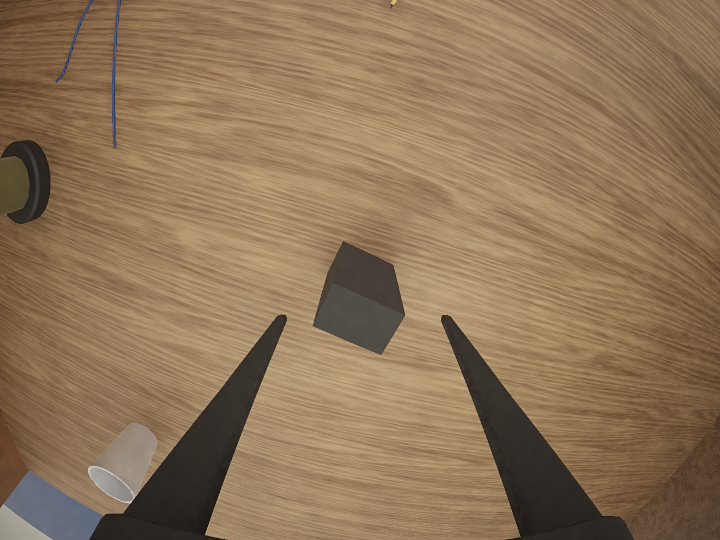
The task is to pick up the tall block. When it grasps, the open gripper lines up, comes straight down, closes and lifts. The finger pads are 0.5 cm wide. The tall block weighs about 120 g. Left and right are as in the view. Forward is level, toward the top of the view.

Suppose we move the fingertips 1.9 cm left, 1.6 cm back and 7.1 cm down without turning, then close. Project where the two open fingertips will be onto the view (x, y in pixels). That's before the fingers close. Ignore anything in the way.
[281, 289] and [387, 289]

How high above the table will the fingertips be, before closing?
6.8 cm

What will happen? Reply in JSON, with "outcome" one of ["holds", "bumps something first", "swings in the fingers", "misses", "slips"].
{"outcome": "bumps something first"}
